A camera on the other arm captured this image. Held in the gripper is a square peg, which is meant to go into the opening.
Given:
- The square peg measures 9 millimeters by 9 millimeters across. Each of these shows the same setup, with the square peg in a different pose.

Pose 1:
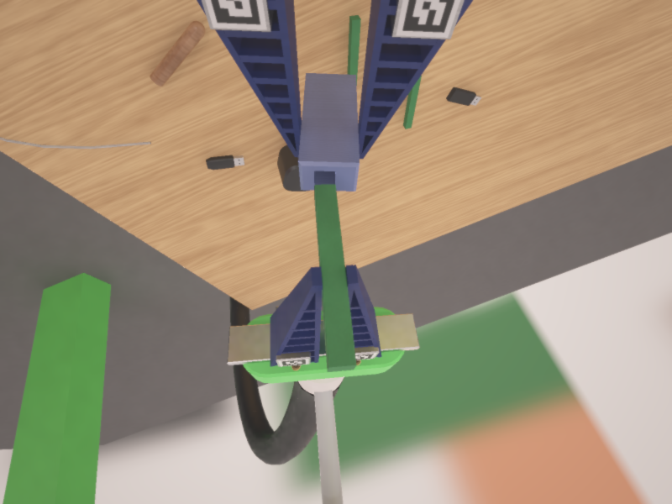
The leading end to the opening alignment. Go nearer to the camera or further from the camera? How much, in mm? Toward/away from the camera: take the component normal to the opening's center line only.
0 mm
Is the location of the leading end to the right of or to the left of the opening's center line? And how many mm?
0 mm
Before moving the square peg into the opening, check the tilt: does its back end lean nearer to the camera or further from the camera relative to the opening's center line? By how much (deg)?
Further, 2°
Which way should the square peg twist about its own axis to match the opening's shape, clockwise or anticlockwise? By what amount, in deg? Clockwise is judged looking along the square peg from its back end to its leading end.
Anticlockwise, 2°
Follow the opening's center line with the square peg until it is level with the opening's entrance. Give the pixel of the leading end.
[325, 178]

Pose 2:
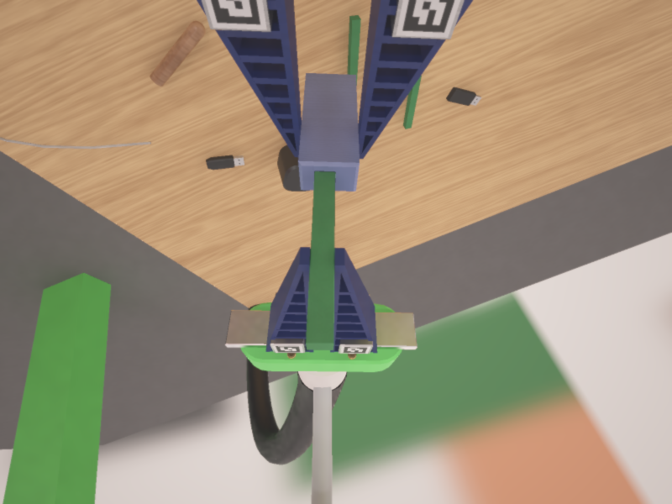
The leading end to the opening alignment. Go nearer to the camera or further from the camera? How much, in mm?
0 mm
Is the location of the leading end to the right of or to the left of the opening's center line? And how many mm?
0 mm
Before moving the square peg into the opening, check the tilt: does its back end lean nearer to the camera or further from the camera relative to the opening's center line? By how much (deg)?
0°
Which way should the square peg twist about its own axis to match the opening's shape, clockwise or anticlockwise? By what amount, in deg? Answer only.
0°
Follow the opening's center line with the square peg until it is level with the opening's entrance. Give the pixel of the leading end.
[324, 178]

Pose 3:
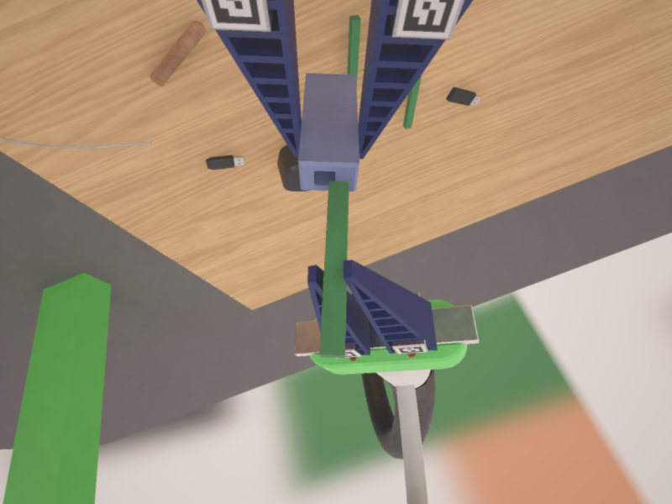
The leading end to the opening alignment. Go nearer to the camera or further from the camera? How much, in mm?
Nearer, 5 mm
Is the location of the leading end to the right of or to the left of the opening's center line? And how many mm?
Right, 6 mm
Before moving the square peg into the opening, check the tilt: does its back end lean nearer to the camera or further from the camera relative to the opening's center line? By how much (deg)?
Further, 7°
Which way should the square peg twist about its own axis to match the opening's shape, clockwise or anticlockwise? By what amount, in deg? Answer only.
Clockwise, 2°
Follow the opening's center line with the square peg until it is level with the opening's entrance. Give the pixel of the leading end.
[338, 185]

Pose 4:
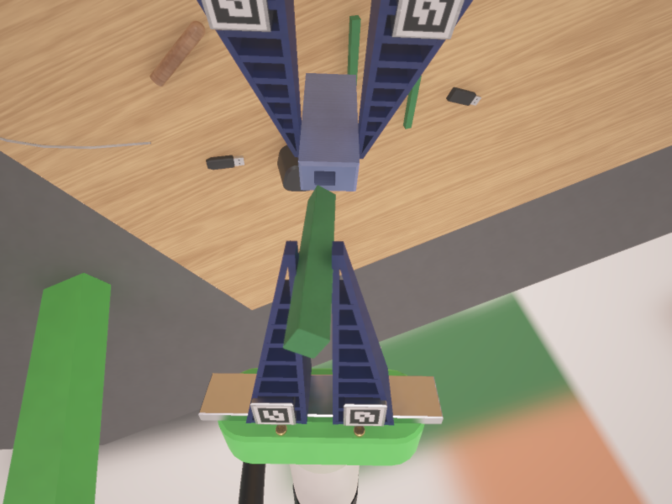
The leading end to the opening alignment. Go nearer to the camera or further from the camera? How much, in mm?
Further, 1 mm
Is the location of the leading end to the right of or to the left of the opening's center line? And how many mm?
Left, 1 mm
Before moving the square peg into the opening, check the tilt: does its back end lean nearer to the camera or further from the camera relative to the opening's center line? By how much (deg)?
Nearer, 22°
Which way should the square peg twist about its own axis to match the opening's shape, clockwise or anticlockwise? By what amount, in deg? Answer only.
Anticlockwise, 28°
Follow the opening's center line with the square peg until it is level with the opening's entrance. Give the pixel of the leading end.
[322, 176]

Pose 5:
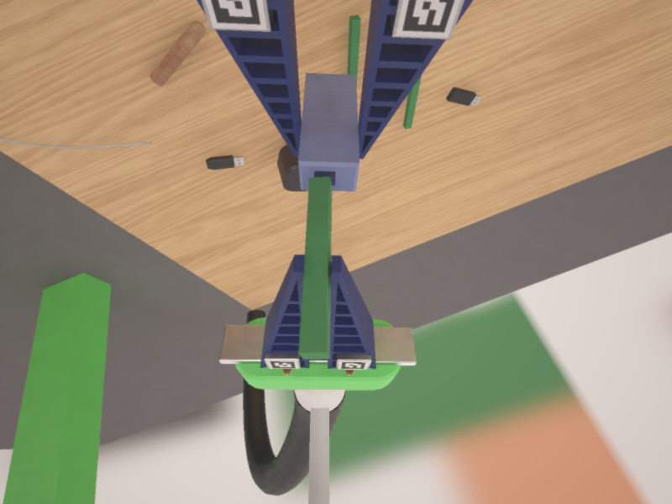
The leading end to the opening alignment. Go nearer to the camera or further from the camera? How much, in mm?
0 mm
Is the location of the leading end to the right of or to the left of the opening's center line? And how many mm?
Left, 2 mm
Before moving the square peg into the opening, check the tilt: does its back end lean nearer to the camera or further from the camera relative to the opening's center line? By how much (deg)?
0°
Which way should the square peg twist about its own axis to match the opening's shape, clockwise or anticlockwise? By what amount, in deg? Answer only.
Clockwise, 8°
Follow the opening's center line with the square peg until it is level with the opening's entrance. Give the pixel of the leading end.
[321, 178]

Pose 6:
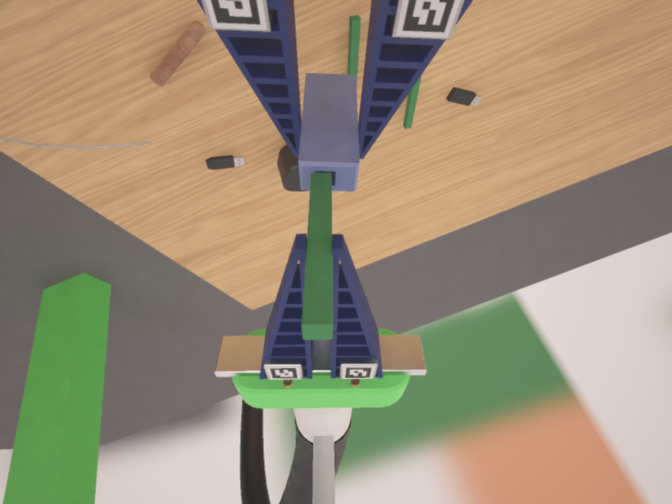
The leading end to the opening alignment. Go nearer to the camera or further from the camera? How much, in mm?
Nearer, 1 mm
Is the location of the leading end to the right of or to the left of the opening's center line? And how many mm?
Left, 1 mm
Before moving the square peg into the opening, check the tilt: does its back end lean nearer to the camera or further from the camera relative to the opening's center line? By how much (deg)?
Nearer, 12°
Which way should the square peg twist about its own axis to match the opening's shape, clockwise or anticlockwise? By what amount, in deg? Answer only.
Clockwise, 1°
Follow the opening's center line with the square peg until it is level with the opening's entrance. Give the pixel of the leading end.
[321, 179]

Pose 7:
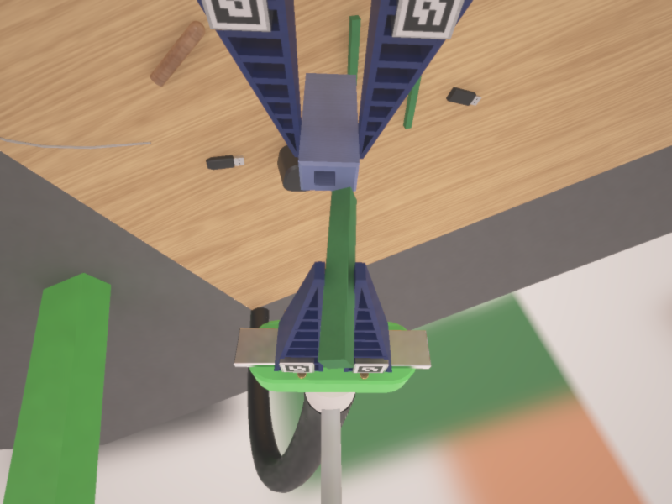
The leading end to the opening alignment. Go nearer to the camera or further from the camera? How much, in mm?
Nearer, 4 mm
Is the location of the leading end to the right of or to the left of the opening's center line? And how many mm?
Right, 9 mm
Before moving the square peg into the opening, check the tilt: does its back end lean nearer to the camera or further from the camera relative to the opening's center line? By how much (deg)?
Nearer, 5°
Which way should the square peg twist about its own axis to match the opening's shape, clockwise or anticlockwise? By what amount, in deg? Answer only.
Clockwise, 22°
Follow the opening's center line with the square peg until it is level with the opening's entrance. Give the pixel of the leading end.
[344, 184]
